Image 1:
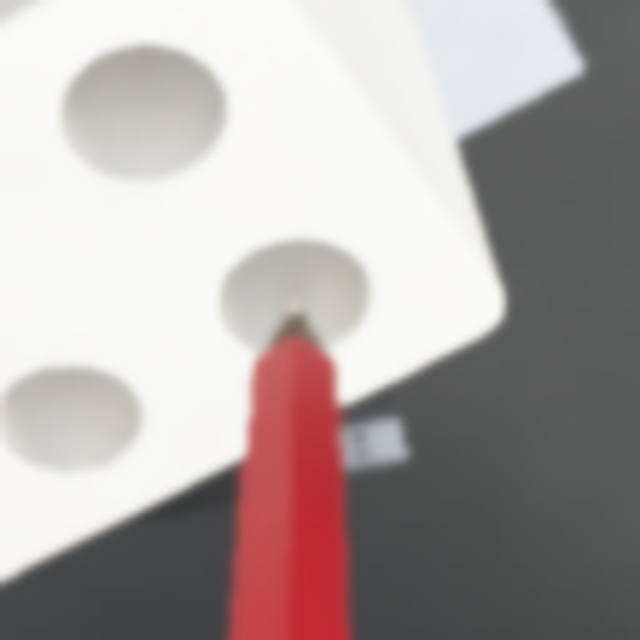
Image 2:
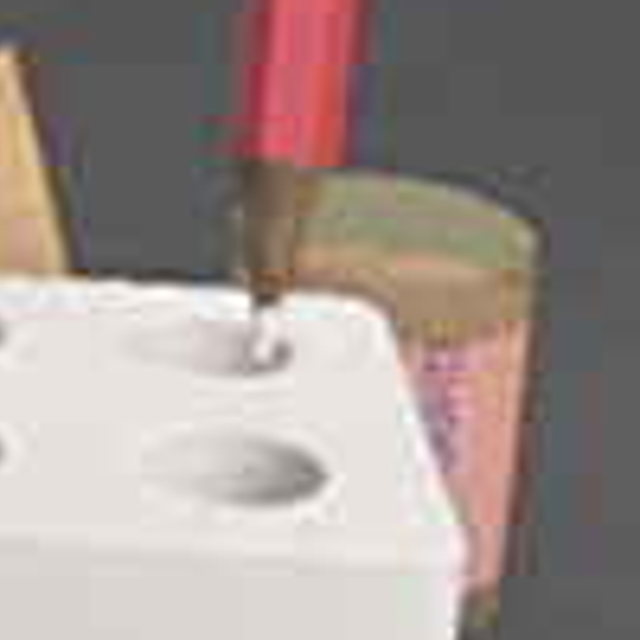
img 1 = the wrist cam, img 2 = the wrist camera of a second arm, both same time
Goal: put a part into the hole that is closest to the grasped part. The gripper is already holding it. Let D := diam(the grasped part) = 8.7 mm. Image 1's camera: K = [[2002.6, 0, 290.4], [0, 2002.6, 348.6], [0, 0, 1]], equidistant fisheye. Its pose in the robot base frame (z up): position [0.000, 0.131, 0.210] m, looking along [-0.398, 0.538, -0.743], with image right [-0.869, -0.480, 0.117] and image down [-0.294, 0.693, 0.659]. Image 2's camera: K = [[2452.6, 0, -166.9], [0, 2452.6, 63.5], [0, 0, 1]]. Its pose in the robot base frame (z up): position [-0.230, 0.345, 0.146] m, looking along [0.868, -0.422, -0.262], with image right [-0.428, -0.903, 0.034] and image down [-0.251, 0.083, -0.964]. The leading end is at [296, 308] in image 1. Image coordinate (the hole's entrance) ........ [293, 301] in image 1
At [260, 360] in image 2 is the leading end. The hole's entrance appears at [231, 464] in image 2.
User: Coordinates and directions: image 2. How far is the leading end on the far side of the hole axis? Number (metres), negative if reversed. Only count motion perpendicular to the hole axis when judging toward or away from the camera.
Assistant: +0.0052

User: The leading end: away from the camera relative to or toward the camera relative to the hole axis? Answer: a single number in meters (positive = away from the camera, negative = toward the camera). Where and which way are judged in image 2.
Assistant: +0.0052

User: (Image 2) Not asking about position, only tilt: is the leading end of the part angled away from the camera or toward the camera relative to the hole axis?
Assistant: toward

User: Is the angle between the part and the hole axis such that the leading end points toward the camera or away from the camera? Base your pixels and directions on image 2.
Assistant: toward

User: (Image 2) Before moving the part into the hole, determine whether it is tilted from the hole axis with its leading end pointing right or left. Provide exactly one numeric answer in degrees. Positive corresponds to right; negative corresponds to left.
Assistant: -1

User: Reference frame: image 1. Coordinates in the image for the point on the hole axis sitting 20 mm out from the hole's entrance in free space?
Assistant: [319, 444]

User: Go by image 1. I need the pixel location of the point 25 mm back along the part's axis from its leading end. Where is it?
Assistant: [294, 424]

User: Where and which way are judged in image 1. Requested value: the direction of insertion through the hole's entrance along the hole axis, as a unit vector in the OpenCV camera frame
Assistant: [-0.12, -0.66, 0.74]

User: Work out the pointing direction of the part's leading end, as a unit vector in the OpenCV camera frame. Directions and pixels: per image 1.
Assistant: [0.01, -0.40, 0.92]

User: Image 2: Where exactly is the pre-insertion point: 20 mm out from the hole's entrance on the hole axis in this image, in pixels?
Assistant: [250, 235]

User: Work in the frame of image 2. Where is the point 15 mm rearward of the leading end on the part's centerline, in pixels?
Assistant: [279, 182]

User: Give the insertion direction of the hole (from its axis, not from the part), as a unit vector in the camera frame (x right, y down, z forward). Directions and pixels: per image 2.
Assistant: [-0.03, 0.96, 0.26]

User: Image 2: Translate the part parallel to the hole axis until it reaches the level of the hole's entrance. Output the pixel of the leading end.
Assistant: [253, 441]

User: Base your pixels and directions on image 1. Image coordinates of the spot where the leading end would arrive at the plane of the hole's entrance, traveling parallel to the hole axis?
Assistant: [286, 258]
